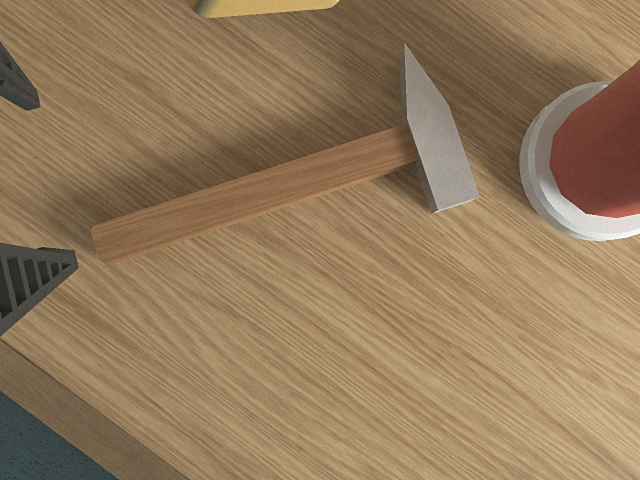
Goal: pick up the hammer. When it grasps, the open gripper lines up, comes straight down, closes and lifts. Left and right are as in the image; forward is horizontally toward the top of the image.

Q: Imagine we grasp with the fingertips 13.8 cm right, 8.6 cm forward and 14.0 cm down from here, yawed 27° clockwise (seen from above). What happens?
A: The fingers miss it, and close on air.
